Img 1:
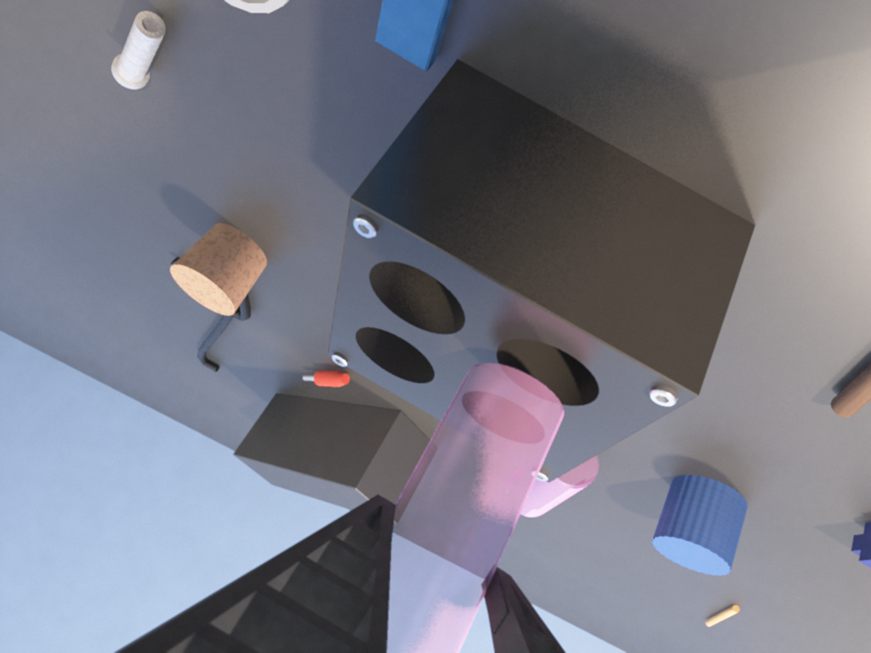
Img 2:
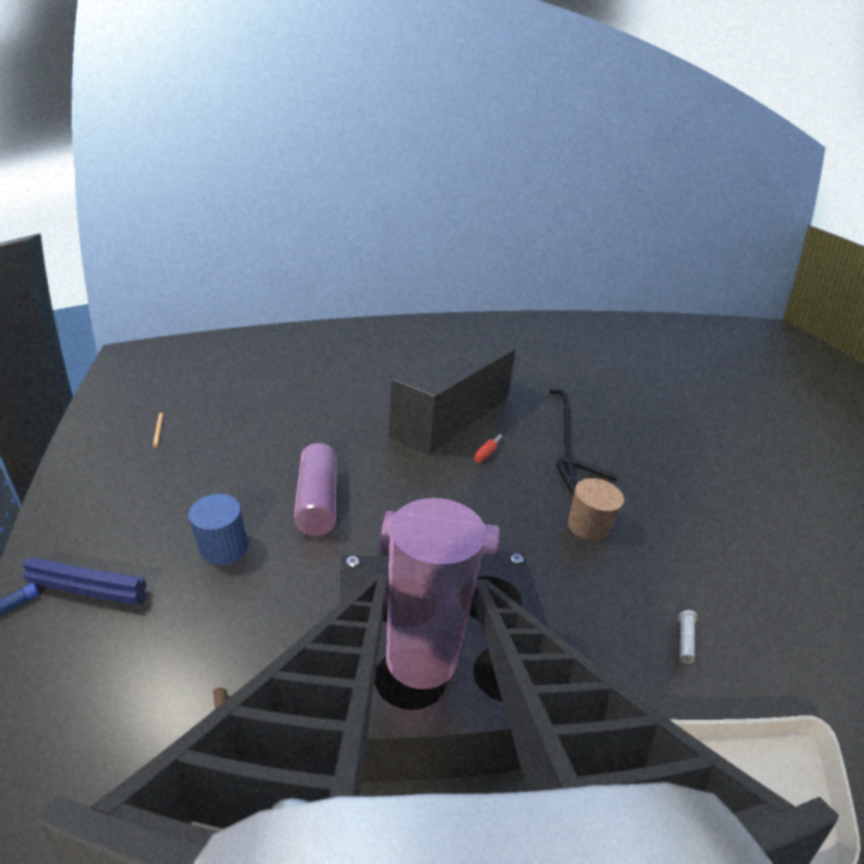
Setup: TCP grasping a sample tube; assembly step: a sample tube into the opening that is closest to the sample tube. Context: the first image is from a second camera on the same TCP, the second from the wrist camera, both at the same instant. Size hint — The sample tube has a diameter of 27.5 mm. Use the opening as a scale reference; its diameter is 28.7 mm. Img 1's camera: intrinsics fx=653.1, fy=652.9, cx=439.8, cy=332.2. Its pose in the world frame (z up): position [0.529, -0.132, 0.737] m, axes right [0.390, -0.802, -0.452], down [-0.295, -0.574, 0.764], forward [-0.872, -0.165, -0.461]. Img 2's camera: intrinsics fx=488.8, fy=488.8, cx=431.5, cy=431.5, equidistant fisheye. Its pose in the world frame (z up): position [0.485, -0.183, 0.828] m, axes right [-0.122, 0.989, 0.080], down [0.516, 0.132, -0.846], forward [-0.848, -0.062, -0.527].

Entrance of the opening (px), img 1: [546, 373]
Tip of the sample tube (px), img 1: [516, 392]
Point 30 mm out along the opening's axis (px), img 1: [499, 472]
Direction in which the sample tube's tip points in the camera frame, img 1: [0.45, -0.76, 0.46]
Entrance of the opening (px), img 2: [410, 678]
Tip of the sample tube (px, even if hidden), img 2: [421, 659]
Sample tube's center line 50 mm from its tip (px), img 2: [432, 577]
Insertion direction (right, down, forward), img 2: [-0.08, 0.85, 0.53]
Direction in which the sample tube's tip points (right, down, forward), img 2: [-0.08, 0.85, 0.53]
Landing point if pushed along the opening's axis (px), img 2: [420, 668]
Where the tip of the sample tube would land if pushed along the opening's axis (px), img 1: [526, 372]

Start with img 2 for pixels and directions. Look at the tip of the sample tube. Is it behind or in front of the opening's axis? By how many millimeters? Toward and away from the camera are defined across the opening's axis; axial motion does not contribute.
Behind, 5.4 mm

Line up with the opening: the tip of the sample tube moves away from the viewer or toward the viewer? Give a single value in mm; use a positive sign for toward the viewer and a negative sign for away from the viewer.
5.4

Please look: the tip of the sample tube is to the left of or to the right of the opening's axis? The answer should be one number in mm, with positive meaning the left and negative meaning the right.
-3.5

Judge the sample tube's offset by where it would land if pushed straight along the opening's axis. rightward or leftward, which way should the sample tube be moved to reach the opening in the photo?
leftward
